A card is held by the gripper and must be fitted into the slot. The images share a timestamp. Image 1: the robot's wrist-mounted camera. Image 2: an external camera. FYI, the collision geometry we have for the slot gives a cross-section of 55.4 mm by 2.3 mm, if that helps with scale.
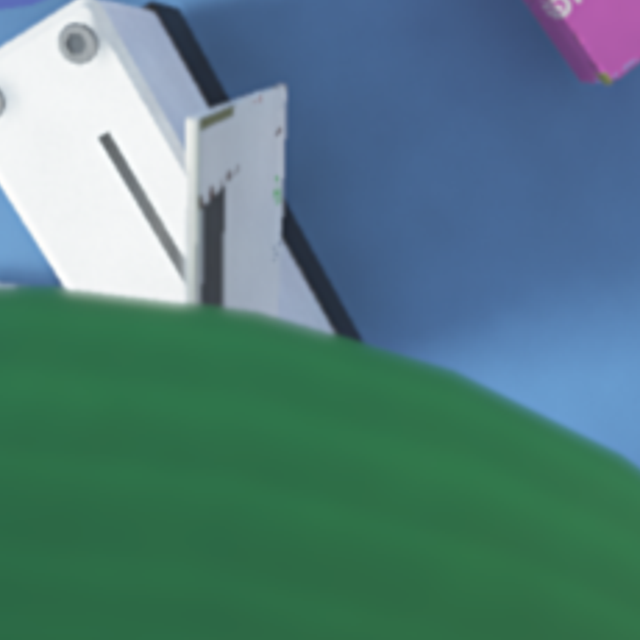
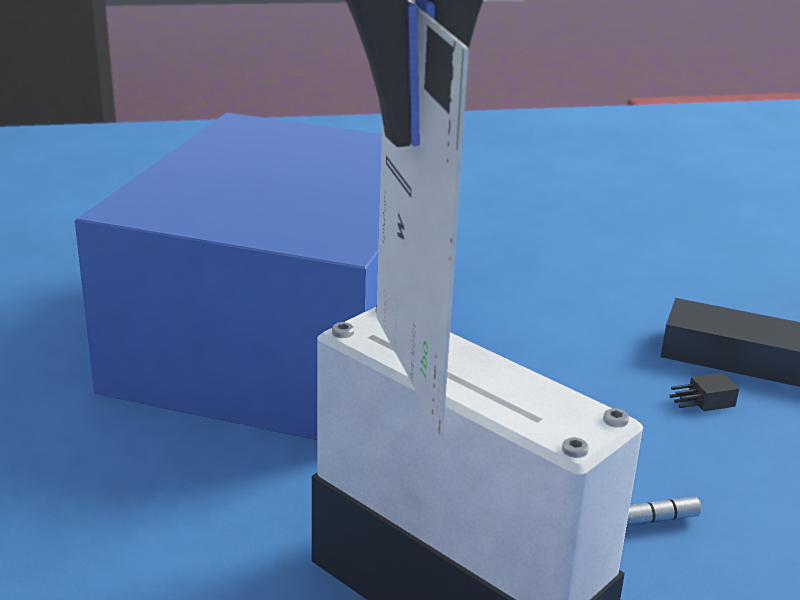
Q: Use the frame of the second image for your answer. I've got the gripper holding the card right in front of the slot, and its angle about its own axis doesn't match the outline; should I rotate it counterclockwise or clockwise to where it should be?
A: Rotate it 32° counterclockwise.

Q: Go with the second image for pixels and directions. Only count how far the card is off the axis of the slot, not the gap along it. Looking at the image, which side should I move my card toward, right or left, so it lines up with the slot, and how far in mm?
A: Right, 10.6 mm

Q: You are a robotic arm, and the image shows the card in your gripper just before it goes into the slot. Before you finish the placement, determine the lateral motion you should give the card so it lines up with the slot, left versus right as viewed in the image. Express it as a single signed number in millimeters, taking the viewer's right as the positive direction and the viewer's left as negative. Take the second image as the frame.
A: +10.6 mm

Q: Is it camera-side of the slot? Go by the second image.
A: Yes.

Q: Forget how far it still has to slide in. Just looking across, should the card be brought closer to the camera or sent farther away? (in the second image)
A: farther away
